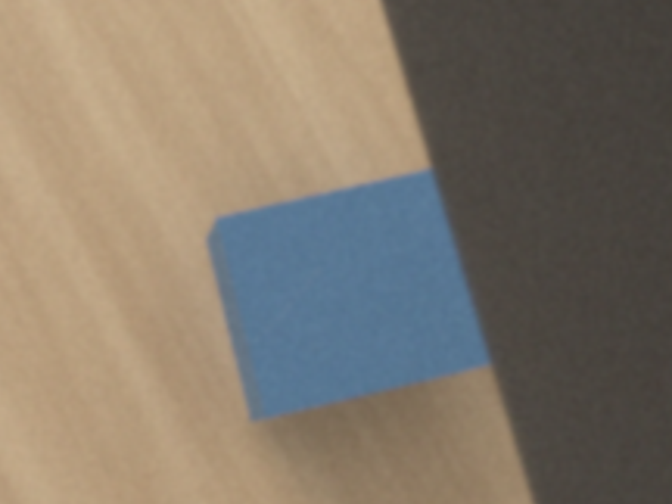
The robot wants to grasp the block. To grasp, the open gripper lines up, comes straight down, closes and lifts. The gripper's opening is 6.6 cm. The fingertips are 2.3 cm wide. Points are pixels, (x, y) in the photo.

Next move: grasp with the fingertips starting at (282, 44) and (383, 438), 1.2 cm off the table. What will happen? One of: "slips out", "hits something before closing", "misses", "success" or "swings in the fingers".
success
